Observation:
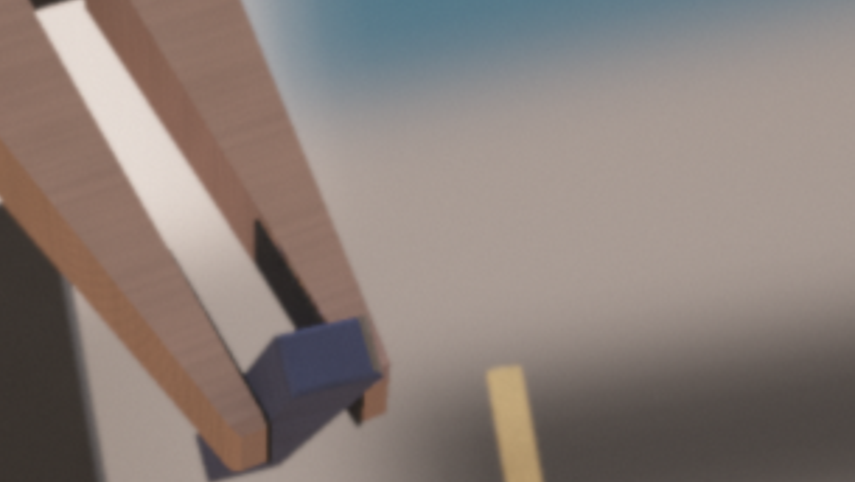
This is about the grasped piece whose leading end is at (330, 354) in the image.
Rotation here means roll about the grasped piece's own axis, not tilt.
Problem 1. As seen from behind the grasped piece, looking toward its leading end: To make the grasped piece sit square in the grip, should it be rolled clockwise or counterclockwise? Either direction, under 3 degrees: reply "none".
Clockwise
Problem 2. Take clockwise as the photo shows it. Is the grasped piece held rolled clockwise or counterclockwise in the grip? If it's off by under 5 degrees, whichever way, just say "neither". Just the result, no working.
Clockwise
